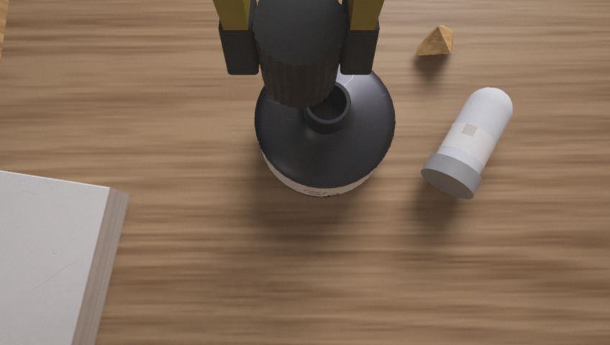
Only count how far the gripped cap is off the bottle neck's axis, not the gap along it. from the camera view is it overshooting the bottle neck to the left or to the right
to the left
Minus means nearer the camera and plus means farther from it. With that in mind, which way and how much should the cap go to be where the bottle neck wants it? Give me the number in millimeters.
+3.8 mm
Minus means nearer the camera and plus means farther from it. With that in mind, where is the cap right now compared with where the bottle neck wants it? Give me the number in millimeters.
-3.8 mm
